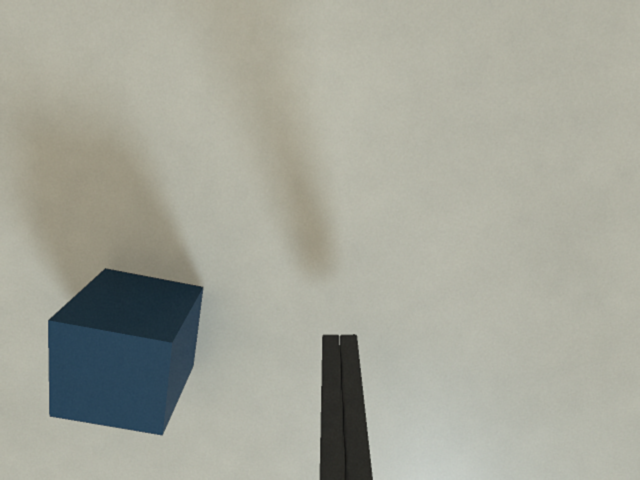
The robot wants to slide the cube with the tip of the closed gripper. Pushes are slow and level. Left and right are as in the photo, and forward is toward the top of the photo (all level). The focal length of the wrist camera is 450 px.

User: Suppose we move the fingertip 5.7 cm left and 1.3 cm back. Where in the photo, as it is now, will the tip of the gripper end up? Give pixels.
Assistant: (150, 383)

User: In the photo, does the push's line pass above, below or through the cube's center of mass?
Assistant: Below it

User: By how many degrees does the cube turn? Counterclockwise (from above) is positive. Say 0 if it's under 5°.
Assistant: -32
